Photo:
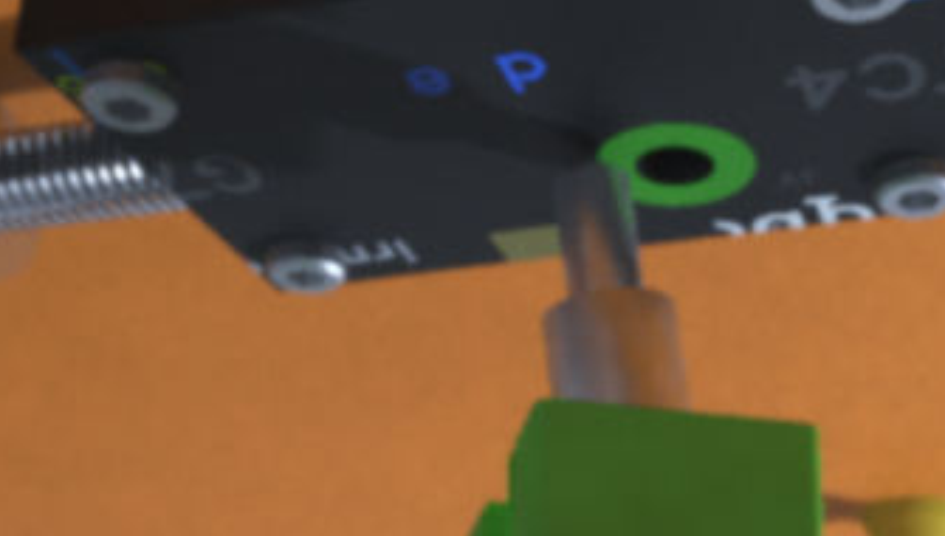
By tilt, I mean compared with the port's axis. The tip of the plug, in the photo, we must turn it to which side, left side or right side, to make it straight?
right
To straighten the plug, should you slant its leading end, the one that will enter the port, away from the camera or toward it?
away
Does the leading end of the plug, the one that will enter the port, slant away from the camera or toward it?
toward
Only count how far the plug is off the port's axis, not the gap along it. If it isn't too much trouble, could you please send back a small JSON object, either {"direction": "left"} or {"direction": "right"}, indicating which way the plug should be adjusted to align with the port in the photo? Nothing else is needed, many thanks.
{"direction": "right"}
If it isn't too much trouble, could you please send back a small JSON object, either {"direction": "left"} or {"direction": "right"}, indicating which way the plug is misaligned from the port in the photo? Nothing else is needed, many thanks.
{"direction": "left"}
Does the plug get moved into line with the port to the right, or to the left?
right
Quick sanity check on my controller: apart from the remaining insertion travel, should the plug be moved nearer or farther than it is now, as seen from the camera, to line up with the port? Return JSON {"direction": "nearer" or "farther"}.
{"direction": "farther"}
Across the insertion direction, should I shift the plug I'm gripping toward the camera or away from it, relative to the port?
I should shift it away from the camera.
